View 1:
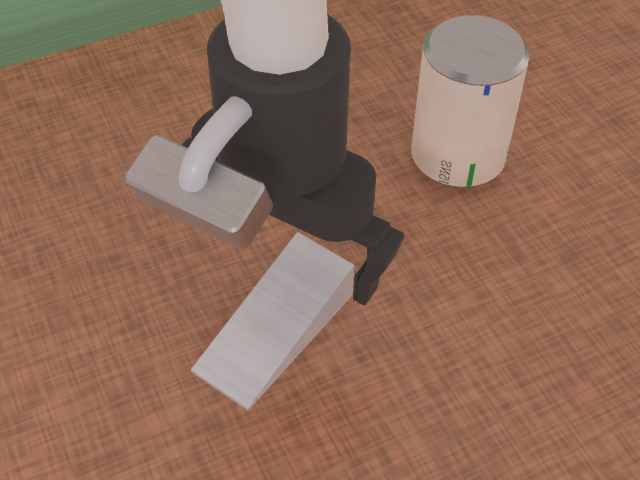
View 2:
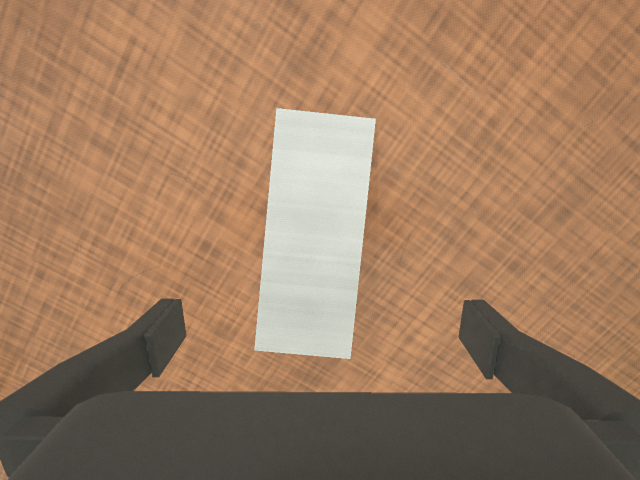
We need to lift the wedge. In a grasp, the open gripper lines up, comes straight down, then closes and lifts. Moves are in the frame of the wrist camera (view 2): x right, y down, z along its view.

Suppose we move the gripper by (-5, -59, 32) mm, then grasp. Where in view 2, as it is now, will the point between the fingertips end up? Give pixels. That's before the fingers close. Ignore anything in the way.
(311, 182)

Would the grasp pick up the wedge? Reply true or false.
true

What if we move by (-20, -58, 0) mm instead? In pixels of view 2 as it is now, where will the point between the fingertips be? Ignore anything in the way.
(271, 170)
